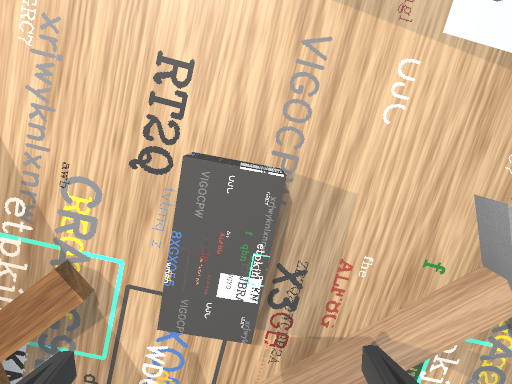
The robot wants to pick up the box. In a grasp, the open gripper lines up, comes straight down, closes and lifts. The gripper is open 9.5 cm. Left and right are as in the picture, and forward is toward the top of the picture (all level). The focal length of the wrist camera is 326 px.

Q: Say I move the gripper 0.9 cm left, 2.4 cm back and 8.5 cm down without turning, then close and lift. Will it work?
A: Yes.

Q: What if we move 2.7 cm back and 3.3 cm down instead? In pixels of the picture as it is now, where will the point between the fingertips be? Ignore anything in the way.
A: (227, 364)
